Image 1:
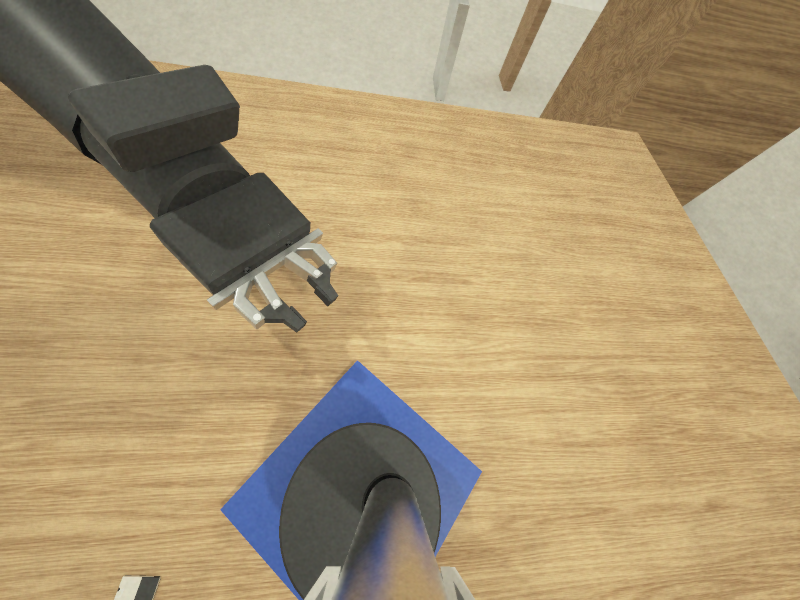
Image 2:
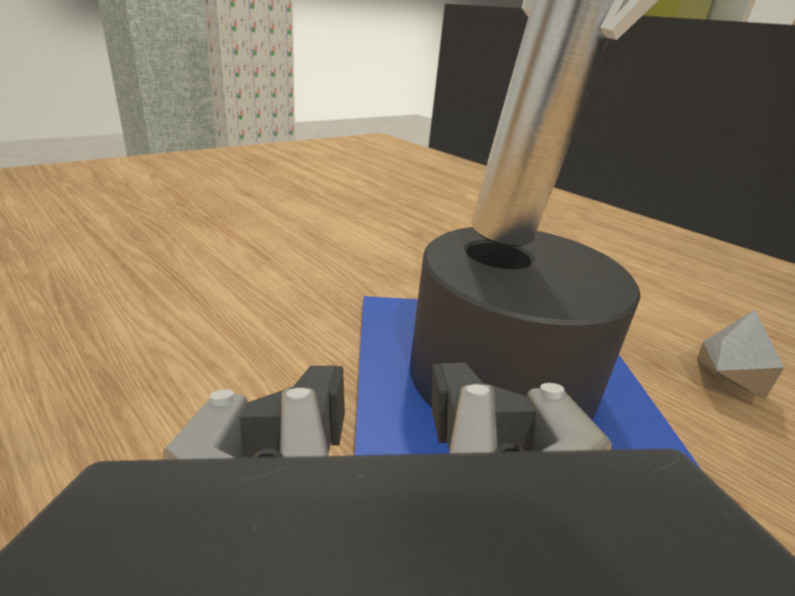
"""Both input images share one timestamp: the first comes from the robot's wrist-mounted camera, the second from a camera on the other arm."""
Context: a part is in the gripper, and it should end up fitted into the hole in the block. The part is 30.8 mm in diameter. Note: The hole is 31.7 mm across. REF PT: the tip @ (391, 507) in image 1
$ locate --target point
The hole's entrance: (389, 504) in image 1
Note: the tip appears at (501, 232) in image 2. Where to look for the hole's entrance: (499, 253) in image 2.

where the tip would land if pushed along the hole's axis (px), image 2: (497, 253)
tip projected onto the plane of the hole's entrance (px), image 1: (389, 503)
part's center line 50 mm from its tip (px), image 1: (391, 538)

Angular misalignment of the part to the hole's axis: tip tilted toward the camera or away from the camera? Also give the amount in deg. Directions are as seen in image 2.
away, 4°

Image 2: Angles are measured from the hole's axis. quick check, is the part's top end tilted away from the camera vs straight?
no
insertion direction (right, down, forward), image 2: [-0.09, 0.86, 0.49]
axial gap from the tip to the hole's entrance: 11 mm
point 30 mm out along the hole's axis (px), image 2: (511, 193)
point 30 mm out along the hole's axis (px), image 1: (395, 519)
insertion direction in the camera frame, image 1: [-0.14, 0.42, 0.90]

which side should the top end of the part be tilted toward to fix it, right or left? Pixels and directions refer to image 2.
left
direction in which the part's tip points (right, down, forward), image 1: [-0.02, 0.42, 0.91]
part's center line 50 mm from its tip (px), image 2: (535, 127)

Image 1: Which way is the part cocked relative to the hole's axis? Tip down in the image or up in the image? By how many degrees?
0°
